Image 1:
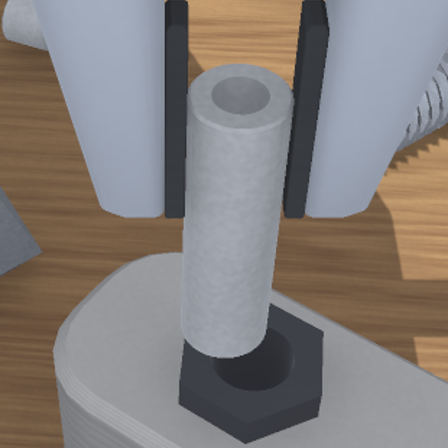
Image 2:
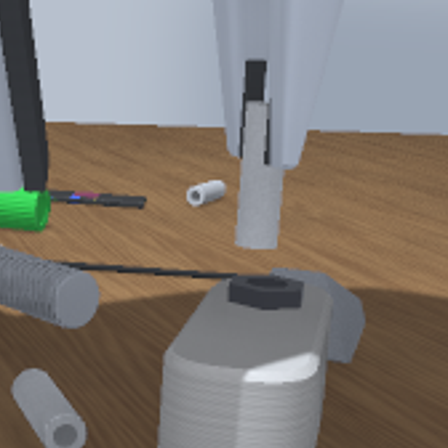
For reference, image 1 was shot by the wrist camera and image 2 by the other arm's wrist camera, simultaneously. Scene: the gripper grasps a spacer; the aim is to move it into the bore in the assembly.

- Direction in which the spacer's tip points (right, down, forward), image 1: [0.00, 0.63, 0.78]
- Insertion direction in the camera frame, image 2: [-0.07, 0.97, 0.24]
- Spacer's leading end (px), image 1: (223, 323)
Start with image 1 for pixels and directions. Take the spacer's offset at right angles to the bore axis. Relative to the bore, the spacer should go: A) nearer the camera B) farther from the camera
B
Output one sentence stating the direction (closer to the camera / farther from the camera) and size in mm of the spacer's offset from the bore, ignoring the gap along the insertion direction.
The spacer is 2 mm closer to the camera.
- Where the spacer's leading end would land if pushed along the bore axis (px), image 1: (220, 367)
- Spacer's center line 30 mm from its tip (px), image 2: (267, 110)
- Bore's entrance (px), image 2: (267, 282)
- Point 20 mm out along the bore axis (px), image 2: (275, 194)
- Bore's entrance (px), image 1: (252, 356)
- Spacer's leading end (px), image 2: (256, 245)
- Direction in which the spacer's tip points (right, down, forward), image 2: [-0.07, 0.97, 0.24]
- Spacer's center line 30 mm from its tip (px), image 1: (239, 109)
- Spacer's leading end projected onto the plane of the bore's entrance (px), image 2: (253, 279)
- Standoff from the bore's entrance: 8 mm
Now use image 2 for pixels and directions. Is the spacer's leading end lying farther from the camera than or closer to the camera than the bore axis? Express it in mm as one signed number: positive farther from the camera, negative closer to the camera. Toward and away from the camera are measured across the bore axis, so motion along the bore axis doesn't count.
+2
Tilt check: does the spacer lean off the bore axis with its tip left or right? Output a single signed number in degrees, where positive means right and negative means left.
0
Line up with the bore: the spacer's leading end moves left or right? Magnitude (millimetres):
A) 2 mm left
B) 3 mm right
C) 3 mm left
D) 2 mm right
B
